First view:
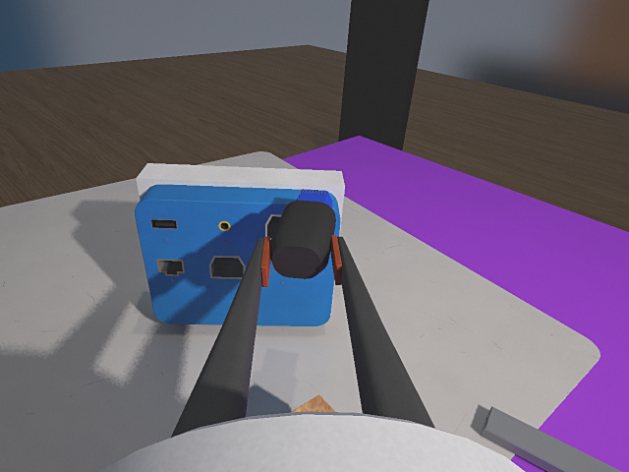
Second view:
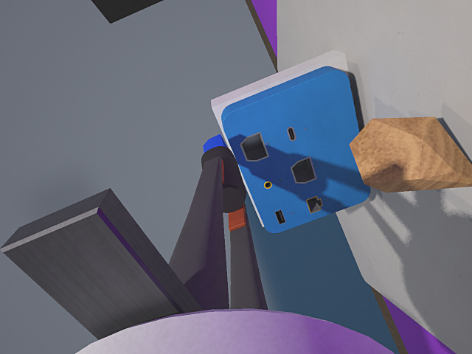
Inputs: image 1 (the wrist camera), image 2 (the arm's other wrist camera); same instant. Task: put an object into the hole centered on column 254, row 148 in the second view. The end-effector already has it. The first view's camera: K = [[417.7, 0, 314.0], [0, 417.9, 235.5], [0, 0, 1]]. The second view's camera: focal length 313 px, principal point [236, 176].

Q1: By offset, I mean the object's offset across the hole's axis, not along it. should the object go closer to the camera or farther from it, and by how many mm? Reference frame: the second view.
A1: farther from the camera, 11.4 mm

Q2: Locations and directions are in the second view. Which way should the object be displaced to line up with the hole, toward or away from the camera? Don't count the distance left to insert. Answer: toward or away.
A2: away

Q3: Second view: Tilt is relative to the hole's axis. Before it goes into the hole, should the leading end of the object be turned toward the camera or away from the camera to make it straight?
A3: away

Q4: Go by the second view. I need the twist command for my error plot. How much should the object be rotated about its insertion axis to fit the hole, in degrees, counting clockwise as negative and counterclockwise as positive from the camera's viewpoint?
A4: -3°
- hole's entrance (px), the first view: [283, 227]
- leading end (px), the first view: [314, 202]
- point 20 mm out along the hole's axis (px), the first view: [282, 249]
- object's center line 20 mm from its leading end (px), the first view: [308, 223]
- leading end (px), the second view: [216, 148]
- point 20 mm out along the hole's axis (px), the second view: [258, 161]
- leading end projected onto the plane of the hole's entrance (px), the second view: [215, 141]
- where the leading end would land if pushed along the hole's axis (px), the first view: [314, 191]

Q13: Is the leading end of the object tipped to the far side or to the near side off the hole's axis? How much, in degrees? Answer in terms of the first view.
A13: 0°

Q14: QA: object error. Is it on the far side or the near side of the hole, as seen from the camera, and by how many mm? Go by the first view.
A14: Near side, 21.1 mm

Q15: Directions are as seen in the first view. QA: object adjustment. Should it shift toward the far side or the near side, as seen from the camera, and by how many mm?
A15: Far side, 21.1 mm
